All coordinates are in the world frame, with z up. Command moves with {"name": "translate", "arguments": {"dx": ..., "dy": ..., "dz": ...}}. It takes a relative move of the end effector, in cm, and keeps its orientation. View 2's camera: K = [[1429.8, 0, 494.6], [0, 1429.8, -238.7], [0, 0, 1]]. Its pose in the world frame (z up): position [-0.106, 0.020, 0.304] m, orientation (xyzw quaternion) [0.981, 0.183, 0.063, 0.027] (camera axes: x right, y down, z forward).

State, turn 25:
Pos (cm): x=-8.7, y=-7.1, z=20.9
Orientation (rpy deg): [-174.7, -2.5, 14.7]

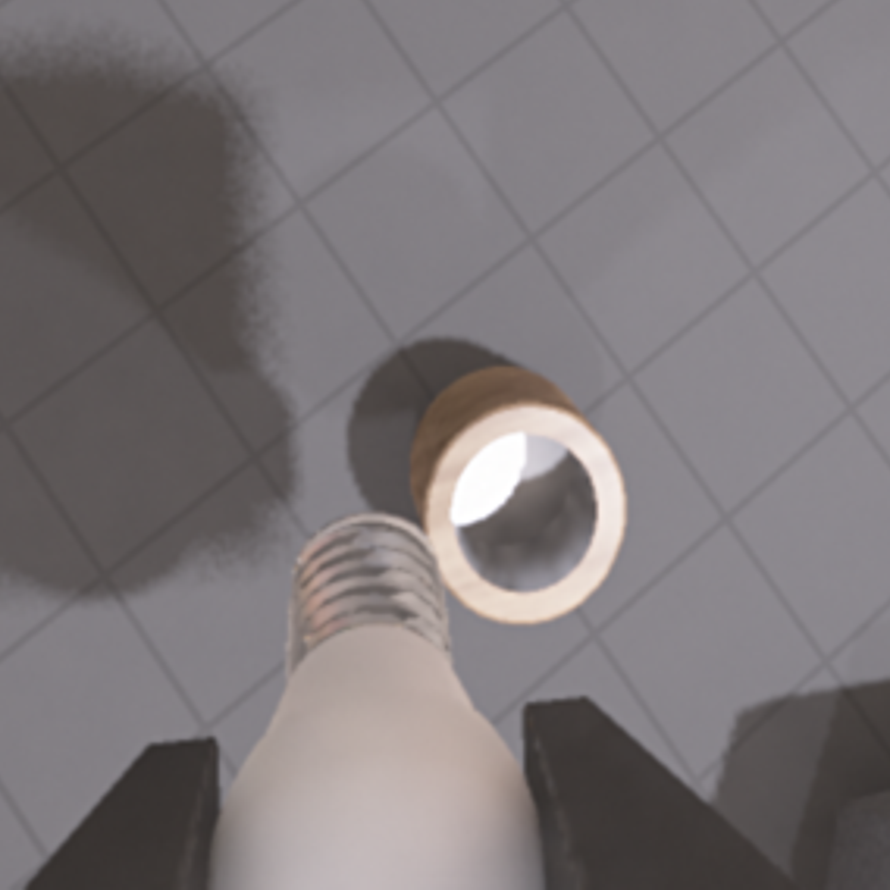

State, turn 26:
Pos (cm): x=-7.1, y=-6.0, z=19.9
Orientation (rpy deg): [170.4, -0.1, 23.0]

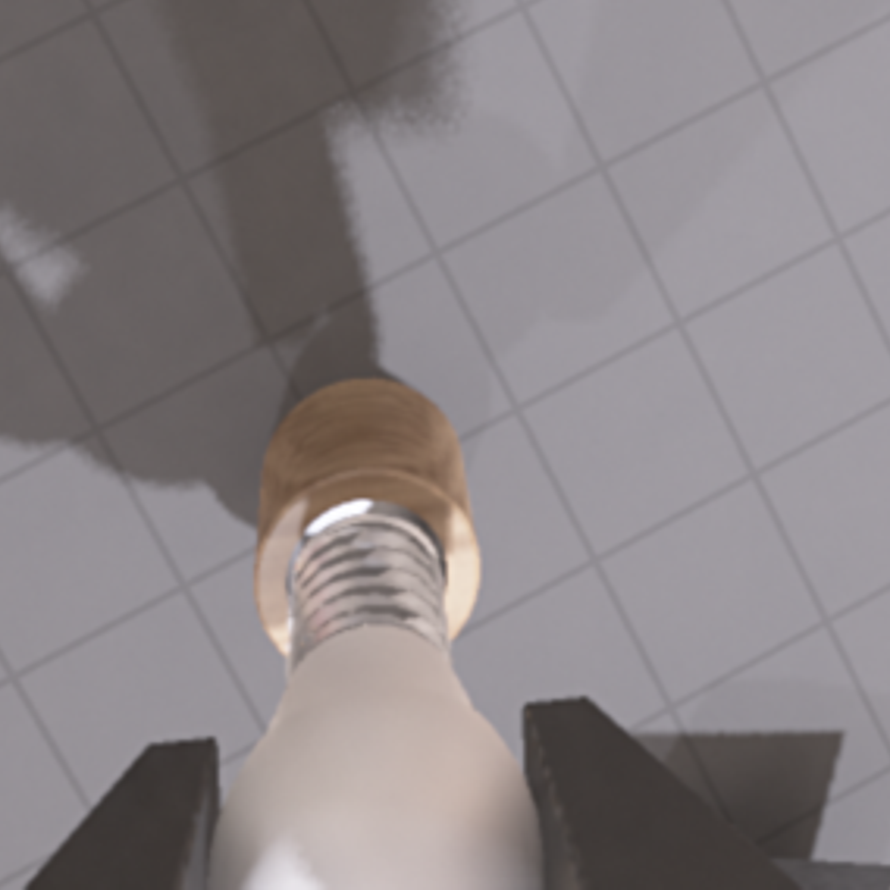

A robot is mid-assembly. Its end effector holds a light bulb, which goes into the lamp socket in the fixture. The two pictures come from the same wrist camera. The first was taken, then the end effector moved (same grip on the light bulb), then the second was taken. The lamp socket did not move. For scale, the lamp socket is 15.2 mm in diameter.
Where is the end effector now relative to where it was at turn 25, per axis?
x=1.6, y=1.1, z=-1.0
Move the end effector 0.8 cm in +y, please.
{"name": "translate", "arguments": {"dx": 0.0, "dy": 0.8, "dz": 0.0}}
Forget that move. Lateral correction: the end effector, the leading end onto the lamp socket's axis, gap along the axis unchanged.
{"name": "translate", "arguments": {"dx": 0.1, "dy": -0.2, "dz": 0.0}}
